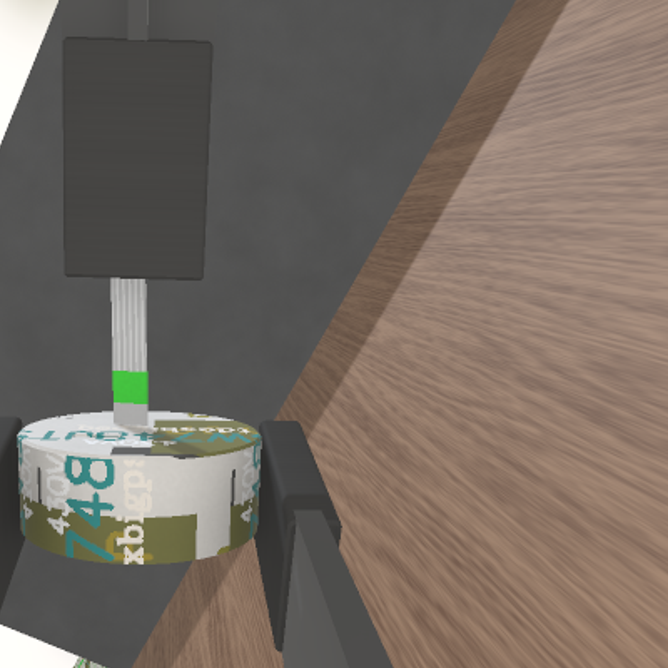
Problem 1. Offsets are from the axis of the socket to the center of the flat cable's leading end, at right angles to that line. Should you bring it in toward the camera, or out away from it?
In toward the camera
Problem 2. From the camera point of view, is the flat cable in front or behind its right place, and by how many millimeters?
Behind, 9.8 mm
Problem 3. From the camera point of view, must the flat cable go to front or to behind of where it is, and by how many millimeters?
To front, 9.8 mm
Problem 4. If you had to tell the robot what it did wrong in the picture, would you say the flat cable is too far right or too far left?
I'd say it's too far right.
